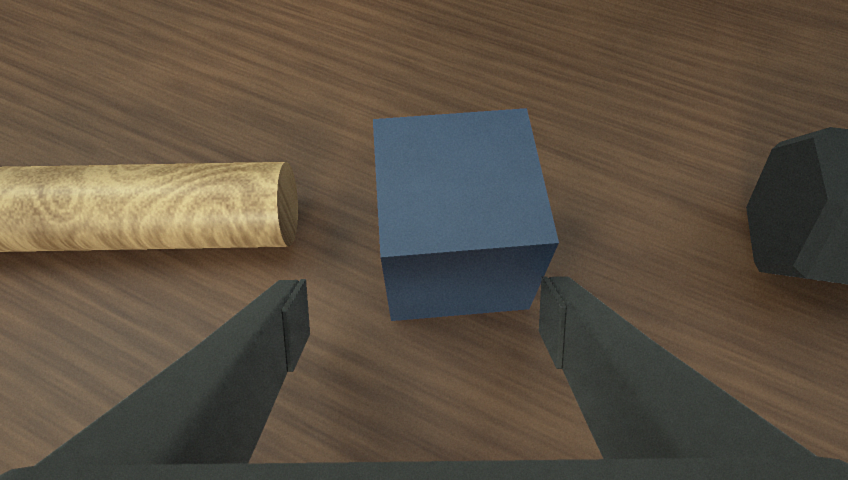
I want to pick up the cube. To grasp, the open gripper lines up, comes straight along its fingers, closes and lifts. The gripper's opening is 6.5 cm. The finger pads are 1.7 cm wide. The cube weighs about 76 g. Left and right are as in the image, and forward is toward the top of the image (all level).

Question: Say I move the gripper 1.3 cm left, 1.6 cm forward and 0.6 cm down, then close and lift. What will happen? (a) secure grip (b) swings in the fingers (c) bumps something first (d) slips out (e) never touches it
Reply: c

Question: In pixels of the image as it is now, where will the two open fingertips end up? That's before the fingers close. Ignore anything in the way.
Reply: (276, 265) and (489, 263)

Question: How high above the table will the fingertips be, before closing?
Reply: 1.3 cm

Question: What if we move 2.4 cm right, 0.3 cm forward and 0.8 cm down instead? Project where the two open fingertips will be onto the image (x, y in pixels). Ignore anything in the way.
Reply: (394, 306) and (613, 304)
